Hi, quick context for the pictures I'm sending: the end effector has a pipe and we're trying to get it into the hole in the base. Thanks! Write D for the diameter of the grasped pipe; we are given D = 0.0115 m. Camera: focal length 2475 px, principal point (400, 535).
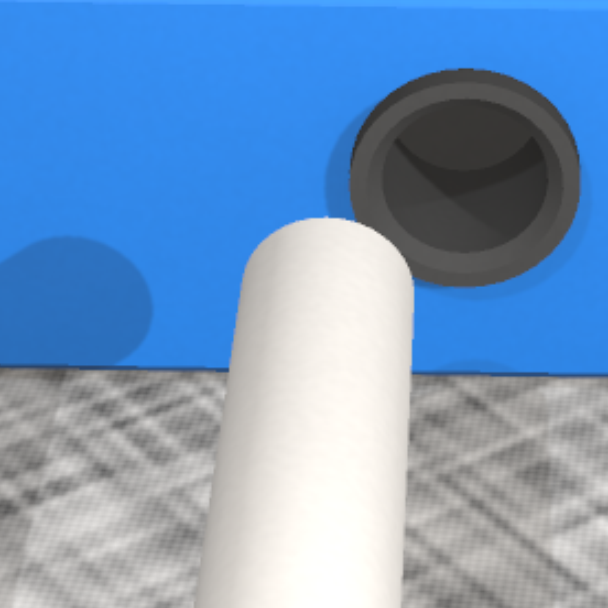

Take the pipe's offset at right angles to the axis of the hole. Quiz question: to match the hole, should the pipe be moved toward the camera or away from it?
Away from it
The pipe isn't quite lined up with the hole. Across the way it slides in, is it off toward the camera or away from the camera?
toward
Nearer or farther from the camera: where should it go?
farther
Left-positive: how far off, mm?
9.3 mm
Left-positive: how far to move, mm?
-9.3 mm
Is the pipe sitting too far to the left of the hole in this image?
Yes
